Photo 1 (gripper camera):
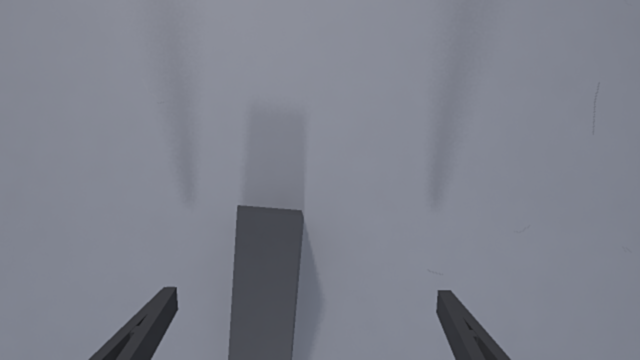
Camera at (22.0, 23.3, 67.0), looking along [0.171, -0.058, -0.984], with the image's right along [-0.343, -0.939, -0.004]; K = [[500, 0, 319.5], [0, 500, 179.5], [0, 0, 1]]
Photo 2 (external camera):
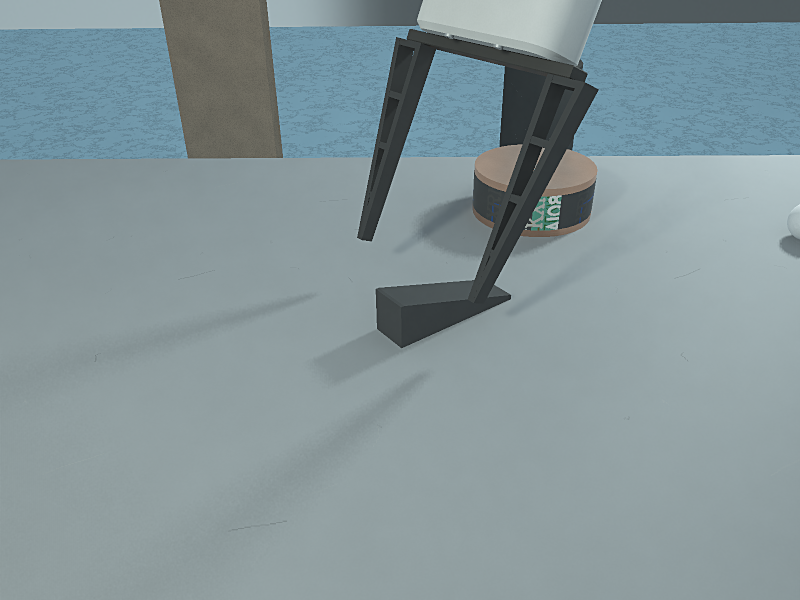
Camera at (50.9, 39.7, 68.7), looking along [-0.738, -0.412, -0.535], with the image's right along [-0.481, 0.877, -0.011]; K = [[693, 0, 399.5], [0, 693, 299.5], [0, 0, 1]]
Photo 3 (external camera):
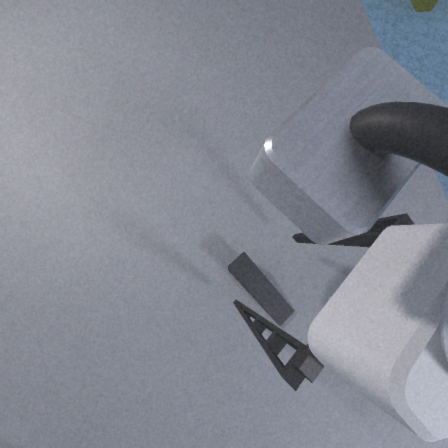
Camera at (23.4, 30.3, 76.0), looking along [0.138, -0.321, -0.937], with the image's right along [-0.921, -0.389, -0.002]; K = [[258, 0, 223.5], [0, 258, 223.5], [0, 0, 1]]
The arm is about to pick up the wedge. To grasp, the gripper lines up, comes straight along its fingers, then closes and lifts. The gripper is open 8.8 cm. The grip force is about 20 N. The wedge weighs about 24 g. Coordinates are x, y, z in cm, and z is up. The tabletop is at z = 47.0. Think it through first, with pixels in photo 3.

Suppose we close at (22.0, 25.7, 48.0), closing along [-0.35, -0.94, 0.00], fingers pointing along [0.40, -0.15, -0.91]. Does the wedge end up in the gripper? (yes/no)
Open fingertips: (225, 314) and (280, 253)
Their height above the table: 1.0 cm
Way in: clear.
The fingers overlap it by 0.8 cm from their tips.
Width at the pads: 2.2 cm
Once gripped, the pads press on it head-on.
Weight: about 24 g
Center of mass: (254, 281)
The pads can hold that.
Answer: yes
